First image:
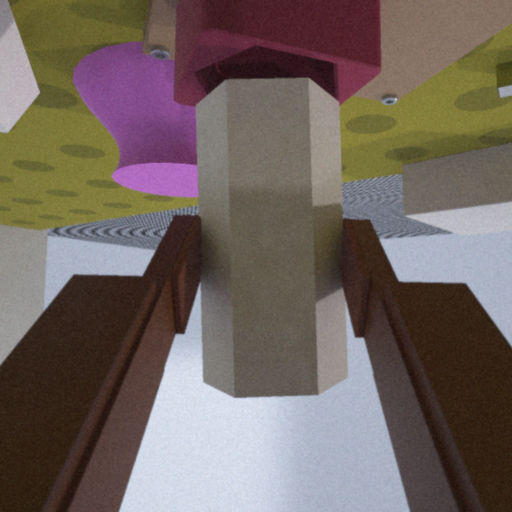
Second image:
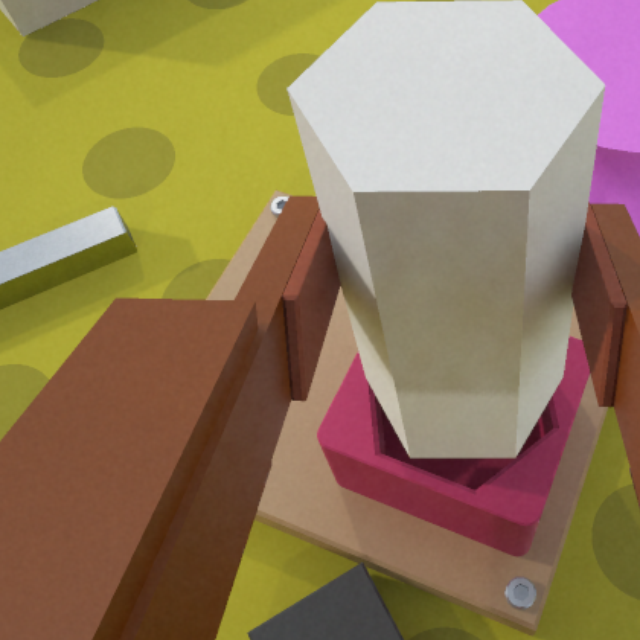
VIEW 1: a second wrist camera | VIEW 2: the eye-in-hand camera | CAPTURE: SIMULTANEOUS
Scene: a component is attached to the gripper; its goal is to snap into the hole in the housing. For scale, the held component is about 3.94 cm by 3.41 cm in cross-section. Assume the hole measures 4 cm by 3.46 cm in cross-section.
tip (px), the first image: (267, 103)
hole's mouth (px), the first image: (270, 87)
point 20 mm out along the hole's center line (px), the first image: (269, 159)
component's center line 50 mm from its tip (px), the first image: (273, 285)
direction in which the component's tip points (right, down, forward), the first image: [-0.03, -1.00, 0.02]
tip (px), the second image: (464, 377)
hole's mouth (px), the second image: (460, 391)
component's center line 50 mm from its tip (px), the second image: (453, 217)
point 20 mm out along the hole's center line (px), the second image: (460, 349)
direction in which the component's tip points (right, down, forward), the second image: [0.02, 0.58, 0.82]
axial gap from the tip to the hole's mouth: 3.8 mm
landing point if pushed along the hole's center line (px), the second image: (464, 384)
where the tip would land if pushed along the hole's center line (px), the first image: (267, 90)

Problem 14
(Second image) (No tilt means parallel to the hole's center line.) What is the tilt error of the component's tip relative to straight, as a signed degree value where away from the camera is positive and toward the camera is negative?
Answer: -5°

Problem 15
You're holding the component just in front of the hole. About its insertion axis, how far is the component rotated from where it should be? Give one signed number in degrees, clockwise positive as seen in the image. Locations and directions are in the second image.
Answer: -21°

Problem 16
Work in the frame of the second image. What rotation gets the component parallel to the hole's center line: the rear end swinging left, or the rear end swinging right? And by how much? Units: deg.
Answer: right, 2 degrees

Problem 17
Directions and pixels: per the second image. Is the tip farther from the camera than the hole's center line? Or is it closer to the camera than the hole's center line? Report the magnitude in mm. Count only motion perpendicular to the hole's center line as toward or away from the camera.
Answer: farther, 1.6 mm

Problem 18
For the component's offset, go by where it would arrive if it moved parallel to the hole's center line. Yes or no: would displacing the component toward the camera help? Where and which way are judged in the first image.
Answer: Yes
